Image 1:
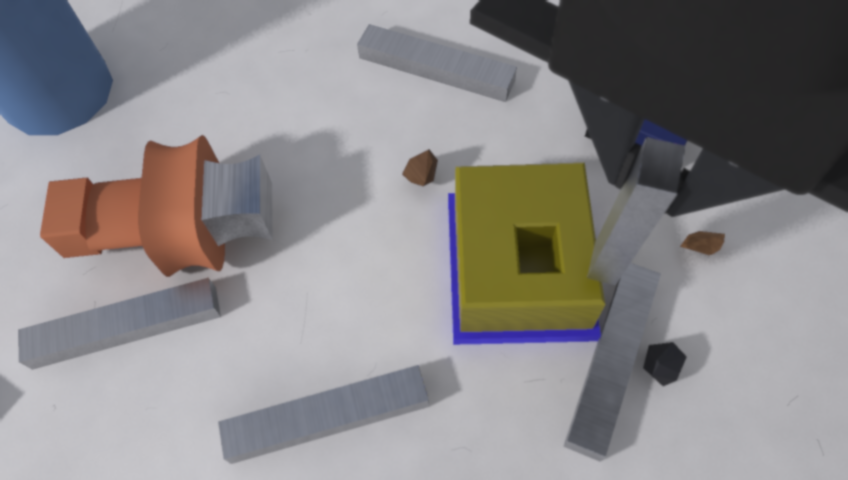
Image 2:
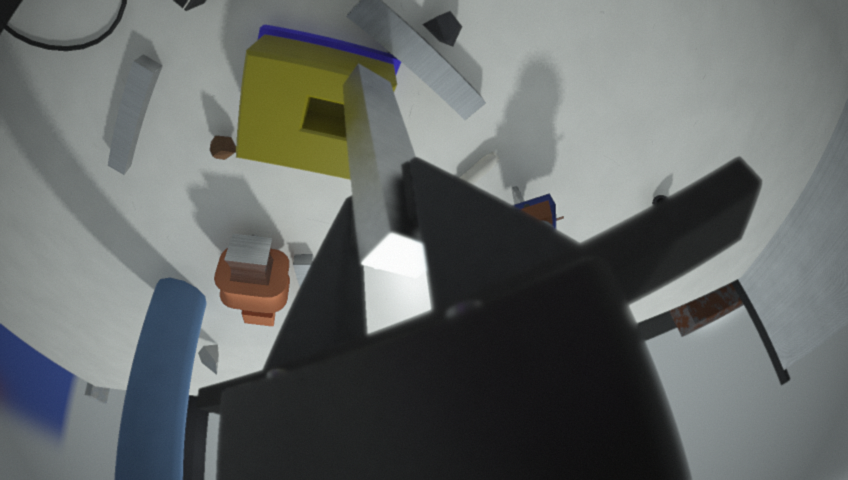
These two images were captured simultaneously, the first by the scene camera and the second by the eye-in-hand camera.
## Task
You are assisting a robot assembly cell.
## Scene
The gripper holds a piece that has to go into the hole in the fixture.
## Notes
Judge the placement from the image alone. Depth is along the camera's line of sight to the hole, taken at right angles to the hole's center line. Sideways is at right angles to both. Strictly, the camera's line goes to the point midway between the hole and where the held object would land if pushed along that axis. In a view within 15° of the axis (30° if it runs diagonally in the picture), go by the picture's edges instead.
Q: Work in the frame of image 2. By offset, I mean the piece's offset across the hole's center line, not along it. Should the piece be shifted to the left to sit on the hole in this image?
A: Yes
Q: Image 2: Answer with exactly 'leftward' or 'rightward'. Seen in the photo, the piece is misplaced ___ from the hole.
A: rightward
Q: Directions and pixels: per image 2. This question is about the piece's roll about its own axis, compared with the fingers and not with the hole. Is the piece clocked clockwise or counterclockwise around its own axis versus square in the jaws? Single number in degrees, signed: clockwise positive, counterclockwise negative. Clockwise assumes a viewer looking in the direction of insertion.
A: -19
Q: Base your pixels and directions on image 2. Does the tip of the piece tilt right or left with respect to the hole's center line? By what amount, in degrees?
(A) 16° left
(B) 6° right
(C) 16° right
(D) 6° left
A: D
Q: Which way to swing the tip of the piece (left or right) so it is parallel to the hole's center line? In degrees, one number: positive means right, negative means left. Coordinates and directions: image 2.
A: 6
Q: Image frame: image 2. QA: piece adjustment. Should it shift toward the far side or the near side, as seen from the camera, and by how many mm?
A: Far side, 22.3 mm
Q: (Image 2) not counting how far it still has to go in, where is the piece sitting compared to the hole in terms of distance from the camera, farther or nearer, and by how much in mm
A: nearer, 22.3 mm
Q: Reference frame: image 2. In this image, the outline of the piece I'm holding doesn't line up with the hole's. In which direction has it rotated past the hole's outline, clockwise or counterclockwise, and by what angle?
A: Clockwise, 18°.
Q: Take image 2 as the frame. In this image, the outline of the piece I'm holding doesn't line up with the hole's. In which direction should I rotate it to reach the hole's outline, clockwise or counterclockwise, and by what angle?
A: Counterclockwise, 18°.
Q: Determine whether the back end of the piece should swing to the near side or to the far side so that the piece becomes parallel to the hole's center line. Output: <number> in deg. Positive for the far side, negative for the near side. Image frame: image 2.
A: -2
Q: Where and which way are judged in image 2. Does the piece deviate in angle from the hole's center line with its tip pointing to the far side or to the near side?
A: near side
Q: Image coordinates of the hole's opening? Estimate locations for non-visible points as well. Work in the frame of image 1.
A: (538, 248)
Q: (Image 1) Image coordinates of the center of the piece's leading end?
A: (605, 263)
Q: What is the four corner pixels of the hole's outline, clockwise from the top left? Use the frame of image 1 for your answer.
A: (516, 225), (556, 224), (562, 271), (520, 272)
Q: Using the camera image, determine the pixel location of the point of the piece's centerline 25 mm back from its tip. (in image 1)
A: (618, 240)
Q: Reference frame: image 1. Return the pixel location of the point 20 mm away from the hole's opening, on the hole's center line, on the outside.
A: (544, 224)
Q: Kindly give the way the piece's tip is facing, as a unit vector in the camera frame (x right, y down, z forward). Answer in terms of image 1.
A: [0.07, 0.35, 0.93]
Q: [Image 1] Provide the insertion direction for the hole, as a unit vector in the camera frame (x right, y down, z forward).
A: [0.04, 0.46, 0.89]
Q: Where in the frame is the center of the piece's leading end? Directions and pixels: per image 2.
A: (366, 83)
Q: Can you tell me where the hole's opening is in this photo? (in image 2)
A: (327, 118)
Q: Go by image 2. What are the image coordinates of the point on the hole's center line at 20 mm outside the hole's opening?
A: (322, 141)
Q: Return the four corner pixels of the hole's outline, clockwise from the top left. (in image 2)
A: (308, 97), (355, 108), (345, 139), (301, 129)
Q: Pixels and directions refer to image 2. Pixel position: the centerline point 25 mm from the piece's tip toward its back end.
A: (372, 113)
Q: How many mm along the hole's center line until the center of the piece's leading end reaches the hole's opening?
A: 7.3 mm
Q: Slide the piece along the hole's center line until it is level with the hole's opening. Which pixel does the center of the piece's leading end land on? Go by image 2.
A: (366, 77)
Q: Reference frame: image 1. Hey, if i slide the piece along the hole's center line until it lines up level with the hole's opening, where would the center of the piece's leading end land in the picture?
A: (601, 271)
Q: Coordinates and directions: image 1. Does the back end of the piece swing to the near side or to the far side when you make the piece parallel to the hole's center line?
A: far side
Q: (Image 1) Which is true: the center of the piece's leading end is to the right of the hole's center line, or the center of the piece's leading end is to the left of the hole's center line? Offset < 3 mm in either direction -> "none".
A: right
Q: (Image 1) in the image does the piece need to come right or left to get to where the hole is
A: left
